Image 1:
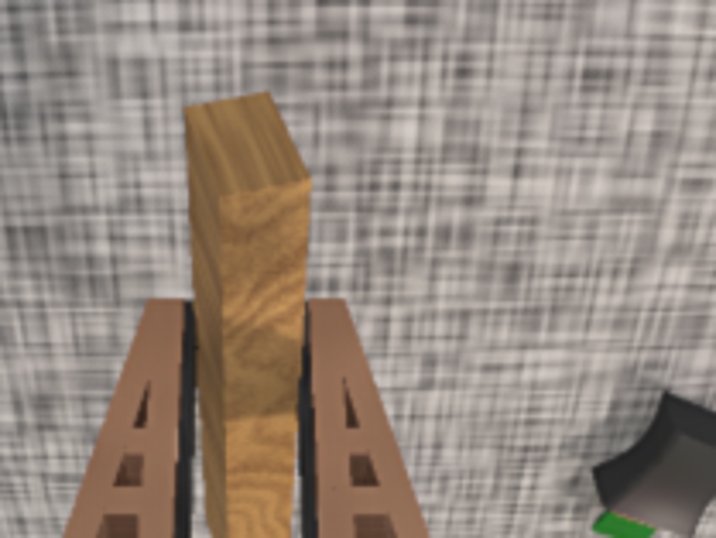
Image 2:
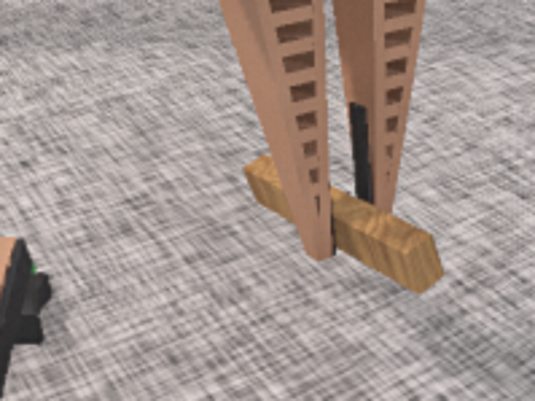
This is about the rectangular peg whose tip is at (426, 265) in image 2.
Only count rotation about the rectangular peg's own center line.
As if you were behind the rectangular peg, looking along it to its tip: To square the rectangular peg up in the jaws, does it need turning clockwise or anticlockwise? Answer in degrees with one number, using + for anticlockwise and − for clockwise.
17
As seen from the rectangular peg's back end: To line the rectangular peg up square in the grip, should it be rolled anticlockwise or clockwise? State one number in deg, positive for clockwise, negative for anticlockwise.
-17
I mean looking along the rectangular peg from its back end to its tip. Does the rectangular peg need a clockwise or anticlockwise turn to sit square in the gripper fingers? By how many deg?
Anticlockwise, 17 deg
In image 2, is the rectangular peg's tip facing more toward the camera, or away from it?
Toward
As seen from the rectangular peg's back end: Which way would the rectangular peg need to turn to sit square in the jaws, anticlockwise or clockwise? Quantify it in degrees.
Anticlockwise, 17 deg
